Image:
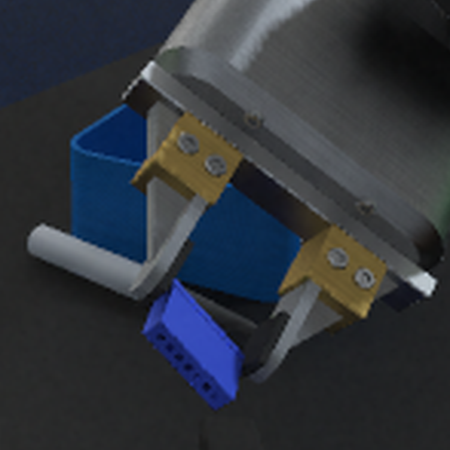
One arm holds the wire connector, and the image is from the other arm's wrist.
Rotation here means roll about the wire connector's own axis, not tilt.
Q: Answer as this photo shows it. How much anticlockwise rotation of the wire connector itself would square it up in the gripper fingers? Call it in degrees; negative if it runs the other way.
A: +13
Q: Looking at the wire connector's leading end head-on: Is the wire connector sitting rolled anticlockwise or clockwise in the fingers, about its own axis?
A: Clockwise
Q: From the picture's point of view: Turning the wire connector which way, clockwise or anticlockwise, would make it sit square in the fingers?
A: Anticlockwise
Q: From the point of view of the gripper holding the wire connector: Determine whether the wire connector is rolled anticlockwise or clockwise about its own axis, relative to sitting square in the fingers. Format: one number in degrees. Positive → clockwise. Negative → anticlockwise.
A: -13
